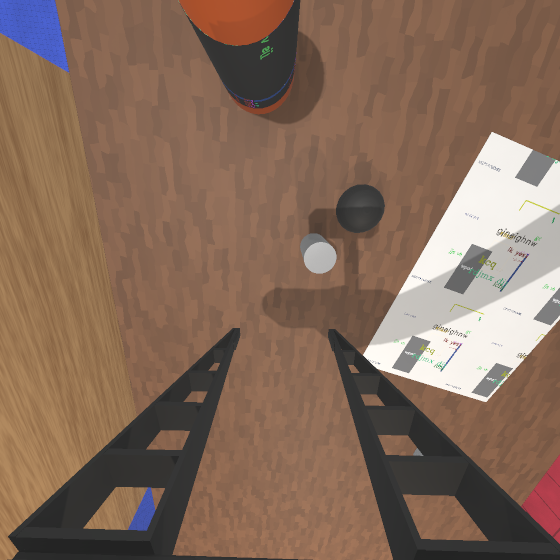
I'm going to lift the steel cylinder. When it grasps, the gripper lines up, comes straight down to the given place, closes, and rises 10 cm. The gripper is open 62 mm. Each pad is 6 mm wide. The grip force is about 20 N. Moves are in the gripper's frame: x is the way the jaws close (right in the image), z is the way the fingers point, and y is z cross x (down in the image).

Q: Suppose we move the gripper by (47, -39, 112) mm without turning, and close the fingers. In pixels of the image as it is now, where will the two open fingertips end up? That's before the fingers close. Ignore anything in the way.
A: (298, 245) and (354, 246)

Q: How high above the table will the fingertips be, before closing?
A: 13 mm

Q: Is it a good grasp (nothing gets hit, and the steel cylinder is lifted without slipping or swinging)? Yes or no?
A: Yes

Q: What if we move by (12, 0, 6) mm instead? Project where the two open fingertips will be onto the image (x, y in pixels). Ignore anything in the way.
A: (258, 327) and (342, 328)

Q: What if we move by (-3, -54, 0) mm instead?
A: (230, 257) and (329, 258)

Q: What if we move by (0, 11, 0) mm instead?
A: (241, 344) and (326, 345)

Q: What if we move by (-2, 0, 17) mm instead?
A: (241, 319) and (321, 320)
